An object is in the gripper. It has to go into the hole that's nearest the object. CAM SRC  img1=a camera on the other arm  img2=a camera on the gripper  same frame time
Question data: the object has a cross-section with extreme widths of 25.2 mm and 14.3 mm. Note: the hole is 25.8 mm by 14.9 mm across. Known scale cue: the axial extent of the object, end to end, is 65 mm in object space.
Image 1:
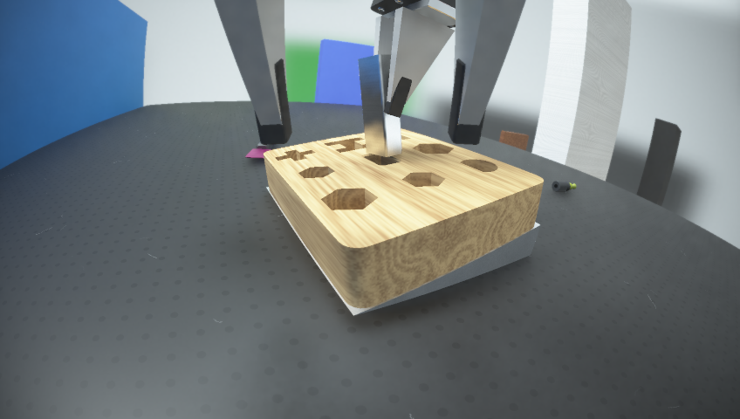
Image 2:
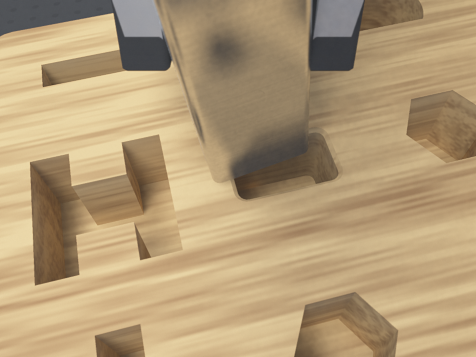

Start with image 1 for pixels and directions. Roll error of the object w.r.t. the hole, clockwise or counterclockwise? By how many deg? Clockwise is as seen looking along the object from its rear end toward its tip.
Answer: Counterclockwise, 4.7 degrees
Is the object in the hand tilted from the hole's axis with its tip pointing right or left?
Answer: Right
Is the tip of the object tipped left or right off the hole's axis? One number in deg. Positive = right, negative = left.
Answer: 3.0
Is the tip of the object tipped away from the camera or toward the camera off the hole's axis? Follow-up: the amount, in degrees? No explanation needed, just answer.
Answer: Toward, 4.5 degrees
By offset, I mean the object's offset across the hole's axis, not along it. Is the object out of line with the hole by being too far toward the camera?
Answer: No
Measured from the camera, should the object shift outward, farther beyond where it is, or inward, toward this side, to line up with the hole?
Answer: Inward
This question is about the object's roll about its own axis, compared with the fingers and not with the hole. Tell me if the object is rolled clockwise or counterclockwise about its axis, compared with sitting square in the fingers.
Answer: Counterclockwise
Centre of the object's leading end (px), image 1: [383, 152]
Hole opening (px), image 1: [380, 158]
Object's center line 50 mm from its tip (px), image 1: [378, 79]
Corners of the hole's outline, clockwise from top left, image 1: [361, 155], [380, 152], [401, 161], [381, 165]
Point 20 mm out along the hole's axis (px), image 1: [380, 128]
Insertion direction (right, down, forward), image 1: [0.03, 0.89, 0.45]
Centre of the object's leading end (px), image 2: [253, 145]
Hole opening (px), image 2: [282, 162]
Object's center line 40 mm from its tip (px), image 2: [235, 27]
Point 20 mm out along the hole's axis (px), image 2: [288, 113]
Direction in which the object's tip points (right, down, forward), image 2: [0.11, 0.47, 0.87]
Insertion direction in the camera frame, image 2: [0.02, 0.50, 0.87]
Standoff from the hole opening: 1.4 mm
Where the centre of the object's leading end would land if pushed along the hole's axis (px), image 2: [253, 148]
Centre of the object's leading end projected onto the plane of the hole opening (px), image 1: [383, 154]
